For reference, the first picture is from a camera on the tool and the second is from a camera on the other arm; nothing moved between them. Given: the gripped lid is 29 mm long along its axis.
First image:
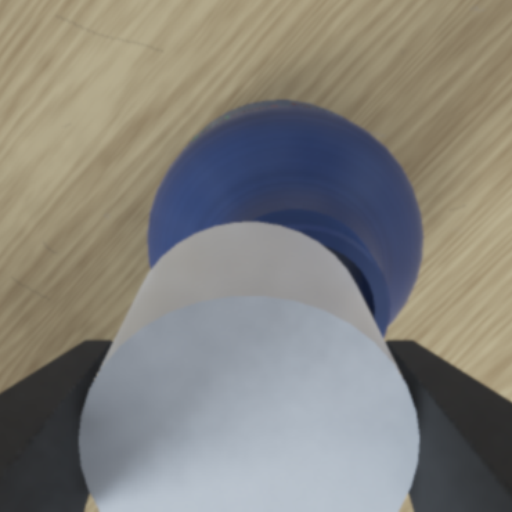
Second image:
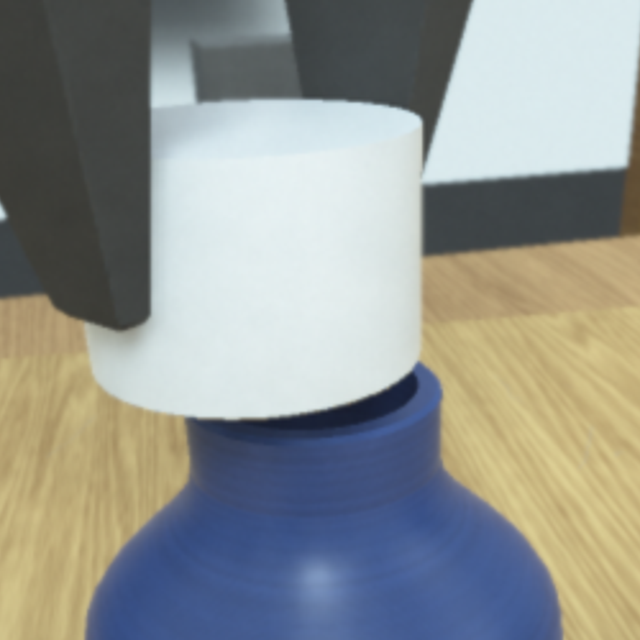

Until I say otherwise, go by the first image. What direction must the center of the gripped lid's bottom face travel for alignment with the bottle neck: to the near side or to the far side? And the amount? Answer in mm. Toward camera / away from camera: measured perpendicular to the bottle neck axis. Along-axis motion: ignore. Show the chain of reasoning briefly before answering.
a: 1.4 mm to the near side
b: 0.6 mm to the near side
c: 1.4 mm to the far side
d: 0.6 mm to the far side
The first image: leading end at (249,333), bottle neck at (298,314)
The second image: leading end at (258,352), bottle neck at (312,385)
Let g be the gap along the axis, d the offset away from the first image's camera, and s the offset to the right in the first image
s ≈ -10.1 mm
In the first image it looks 1.8 mm out along the axis: 0.48 g + 0.87 d + 0.09 s = 1.8
In the second image it looks 4.7 mm out along the axis: 0.92 g - 0.23 d + 0.31 s = 4.7
Solving: g = 8.2 mm, d = -1.4 mm
=> c

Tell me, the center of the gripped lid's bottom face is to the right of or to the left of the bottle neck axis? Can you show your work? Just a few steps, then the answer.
Leading end at (249,333), bottle neck at (298,314)
Gap along the axis ≈ 8.1 mm
Pushed straight on, it lands at (249,312)
Its miss has a component of 49.1 px left
Scale that way ≈ 4.86 px/mm
Offset = 49.1 / 4.86 = 10.1 mm
=> Left

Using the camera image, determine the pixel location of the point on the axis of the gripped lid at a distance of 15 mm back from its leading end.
(249,383)

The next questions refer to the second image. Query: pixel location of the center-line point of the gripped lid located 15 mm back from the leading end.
(249,242)

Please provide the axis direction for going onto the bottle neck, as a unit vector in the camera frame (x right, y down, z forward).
[0.03, 0.87, 0.50]

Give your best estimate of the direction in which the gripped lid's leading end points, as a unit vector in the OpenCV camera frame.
[0.03, 0.87, 0.50]

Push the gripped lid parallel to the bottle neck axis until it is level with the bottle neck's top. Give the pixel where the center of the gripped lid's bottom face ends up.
(262,407)

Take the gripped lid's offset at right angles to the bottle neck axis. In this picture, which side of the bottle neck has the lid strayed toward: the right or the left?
It has strayed toward the left.
